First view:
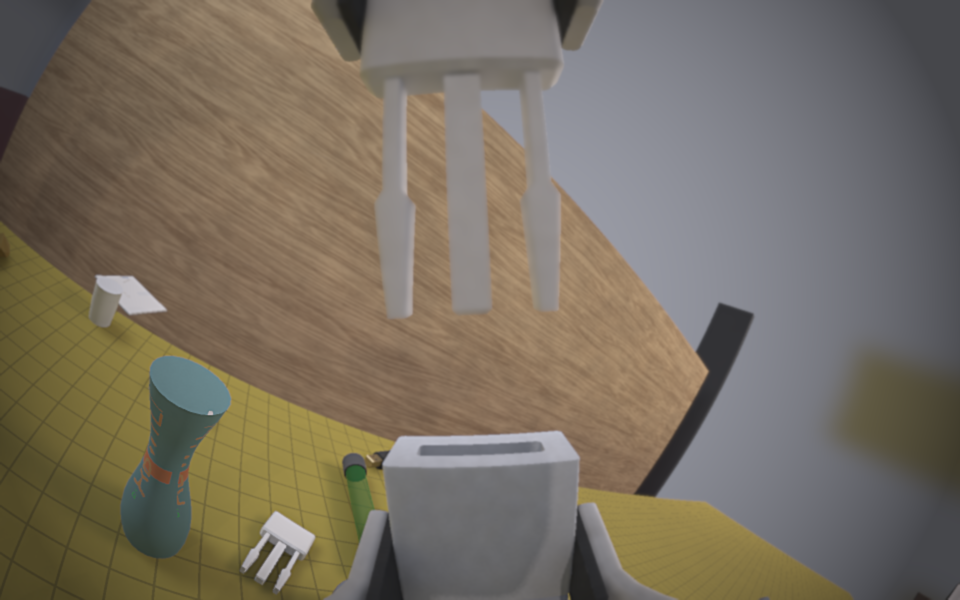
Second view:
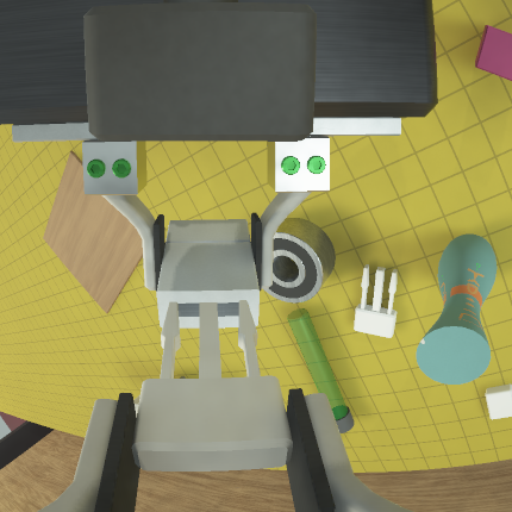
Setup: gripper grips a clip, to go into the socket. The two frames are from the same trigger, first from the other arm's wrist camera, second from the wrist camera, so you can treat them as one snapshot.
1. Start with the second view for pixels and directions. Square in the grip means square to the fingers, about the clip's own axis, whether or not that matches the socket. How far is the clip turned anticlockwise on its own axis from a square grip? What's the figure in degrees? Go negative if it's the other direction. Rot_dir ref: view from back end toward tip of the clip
0
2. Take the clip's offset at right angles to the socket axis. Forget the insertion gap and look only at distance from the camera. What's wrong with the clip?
Too close to the camera.
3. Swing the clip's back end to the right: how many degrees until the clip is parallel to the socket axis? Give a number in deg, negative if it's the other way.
-1
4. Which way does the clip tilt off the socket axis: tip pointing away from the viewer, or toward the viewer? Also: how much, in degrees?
Away, 5°
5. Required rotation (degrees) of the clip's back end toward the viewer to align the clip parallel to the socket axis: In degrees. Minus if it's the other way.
-5
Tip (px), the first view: x=472, y=312
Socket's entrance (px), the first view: x=480, y=449
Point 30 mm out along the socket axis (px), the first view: x=474, y=266
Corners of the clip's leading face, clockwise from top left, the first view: x=386, y=318, x=395, y=314, x=550, y=307, x=558, y=310
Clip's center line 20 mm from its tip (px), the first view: x=464, y=135
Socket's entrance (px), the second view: x=208, y=310
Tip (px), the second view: x=208, y=309
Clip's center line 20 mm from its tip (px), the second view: x=209, y=363
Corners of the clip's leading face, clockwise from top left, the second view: x=169, y=301, x=247, y=300, x=247, y=315, x=170, y=317
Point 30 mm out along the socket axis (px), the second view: x=208, y=384
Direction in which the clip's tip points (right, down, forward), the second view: [-0.03, -0.22, 0.98]
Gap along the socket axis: 23 mm
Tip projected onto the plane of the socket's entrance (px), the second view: x=208, y=258
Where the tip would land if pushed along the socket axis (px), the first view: x=479, y=502
